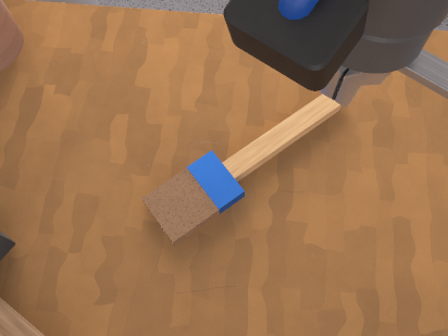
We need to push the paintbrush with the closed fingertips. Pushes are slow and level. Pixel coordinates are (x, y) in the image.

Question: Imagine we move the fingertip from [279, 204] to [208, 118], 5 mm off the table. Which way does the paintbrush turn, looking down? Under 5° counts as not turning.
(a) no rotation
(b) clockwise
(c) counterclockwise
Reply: c
